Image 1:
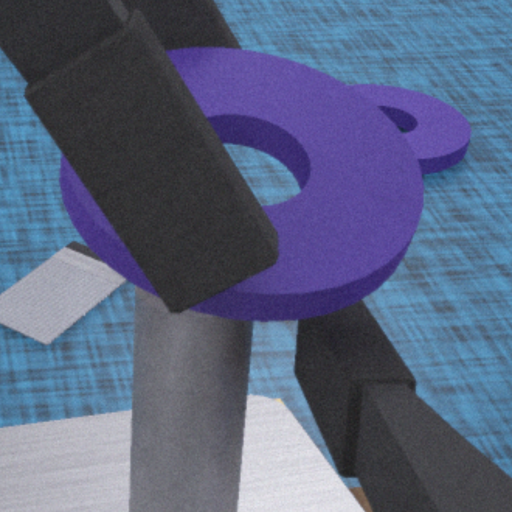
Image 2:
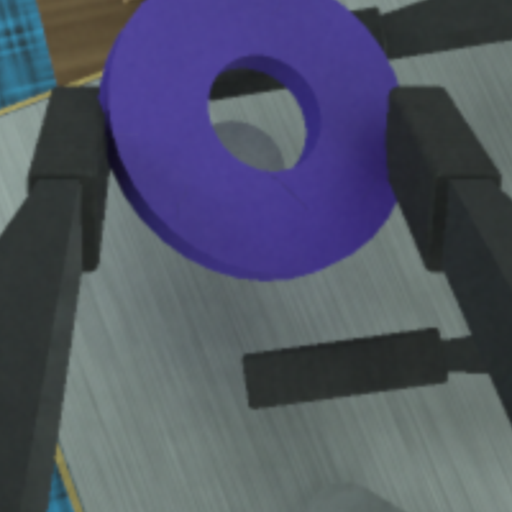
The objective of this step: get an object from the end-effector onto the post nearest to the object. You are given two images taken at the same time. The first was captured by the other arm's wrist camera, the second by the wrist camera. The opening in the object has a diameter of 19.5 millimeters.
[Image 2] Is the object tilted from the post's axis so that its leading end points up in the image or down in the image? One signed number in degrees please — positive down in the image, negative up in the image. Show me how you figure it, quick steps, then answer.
Leading end at x=251, y=123
10 mm back along its center line: x=276, y=102
If it were straight, that would be at x=255, y=110
The difference has a component of 8.4 px up in the image
At about 6.33 px/mm, that's 8.4 / 6.33 = 1.3 mm
Its tail end leans asin(1.3 / 10) = 7° that way, so its leading end points down in the image
So: 7

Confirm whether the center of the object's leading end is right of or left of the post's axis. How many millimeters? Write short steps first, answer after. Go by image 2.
Leading end at x=251, y=123, post at x=232, y=172
Gap along the axis ≈ 17.9 mm
Pushed straight on, it lands at x=244, y=144
Its miss has a component of 12.1 px right
Scale that way ≈ 5.65 px/mm
Offset = 12.1 / 5.65 = 2.1 mm
So: Right, 2.1 mm

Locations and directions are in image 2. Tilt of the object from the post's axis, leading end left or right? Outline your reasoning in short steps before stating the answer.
Leading end at x=251, y=123
10 mm back along its center line: x=276, y=102
If it were straight, that would be at x=255, y=110
The difference has a component of 21.7 px right
At about 6.49 px/mm, that's 21.7 / 6.49 = 3.3 mm
Its tail end leans asin(3.3 / 10) = 19° that way, so its leading end points left
So: Left

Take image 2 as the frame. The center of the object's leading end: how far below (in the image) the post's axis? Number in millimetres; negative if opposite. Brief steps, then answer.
Leading end at x=251, y=123, post at x=232, y=172
Gap along the axis ≈ 17.9 mm
Pushed straight on, it lands at x=244, y=144
Its miss has a component of 27.9 px up in the image
Scale that way ≈ 5.57 px/mm
Offset = 27.9 / 5.57 = 5.0 mm
So: -5.0
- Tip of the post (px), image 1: x=195, y=288
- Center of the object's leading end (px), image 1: x=235, y=188
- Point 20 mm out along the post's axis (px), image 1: x=202, y=167
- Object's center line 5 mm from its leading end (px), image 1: x=242, y=162
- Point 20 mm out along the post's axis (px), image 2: x=239, y=151
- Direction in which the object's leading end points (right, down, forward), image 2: [-0.33, 0.33, 0.88]
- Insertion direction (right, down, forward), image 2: [0.00, 0.21, 0.98]
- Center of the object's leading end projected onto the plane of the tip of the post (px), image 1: x=227, y=296
